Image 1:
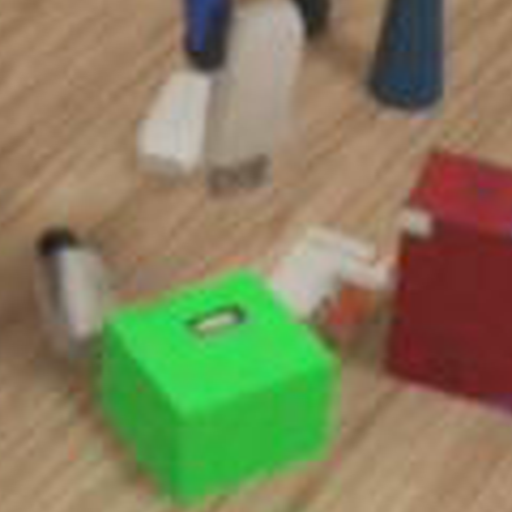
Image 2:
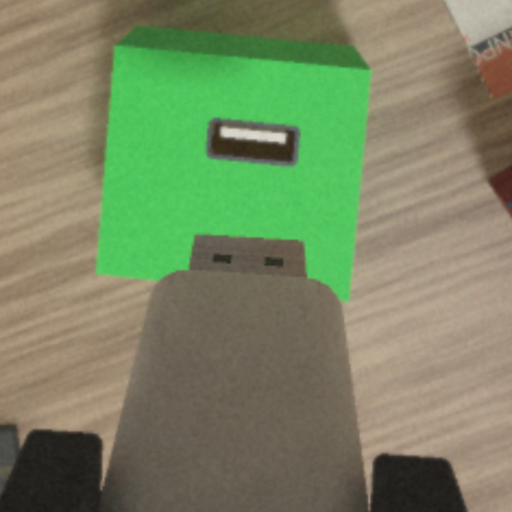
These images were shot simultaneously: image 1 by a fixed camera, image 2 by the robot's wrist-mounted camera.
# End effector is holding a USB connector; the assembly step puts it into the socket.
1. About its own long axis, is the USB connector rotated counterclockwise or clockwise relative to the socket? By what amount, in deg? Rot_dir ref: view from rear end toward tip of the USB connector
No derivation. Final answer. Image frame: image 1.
counterclockwise, 3°

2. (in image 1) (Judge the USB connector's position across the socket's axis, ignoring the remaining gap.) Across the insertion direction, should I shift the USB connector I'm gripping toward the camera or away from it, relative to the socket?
I should shift it away from the camera.

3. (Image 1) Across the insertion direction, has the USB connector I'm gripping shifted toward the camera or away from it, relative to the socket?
It has shifted toward the camera.

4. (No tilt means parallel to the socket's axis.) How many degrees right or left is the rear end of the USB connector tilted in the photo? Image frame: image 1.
4° right.

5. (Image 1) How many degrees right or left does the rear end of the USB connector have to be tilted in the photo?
4° left.

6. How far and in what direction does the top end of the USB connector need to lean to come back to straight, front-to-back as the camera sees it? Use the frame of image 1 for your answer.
6° away from the camera

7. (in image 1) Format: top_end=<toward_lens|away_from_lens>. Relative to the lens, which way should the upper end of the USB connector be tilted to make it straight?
top_end=away_from_lens
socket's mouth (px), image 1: [216, 320]
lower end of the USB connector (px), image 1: [235, 187]
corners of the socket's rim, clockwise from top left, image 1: [187, 322], [235, 306], [246, 319], [198, 335]
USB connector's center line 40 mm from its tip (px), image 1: [258, 42]
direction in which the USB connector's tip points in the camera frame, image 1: [-0.05, 0.79, 0.61]
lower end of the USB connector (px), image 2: [248, 255]
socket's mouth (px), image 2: [252, 142]
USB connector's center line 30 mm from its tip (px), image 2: [238, 428]
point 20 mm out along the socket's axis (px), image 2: [251, 178]
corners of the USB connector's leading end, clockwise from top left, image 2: [194, 232], [304, 239], [302, 278], [192, 271]
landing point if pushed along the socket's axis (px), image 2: [251, 164]
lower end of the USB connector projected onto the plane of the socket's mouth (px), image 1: [225, 329]
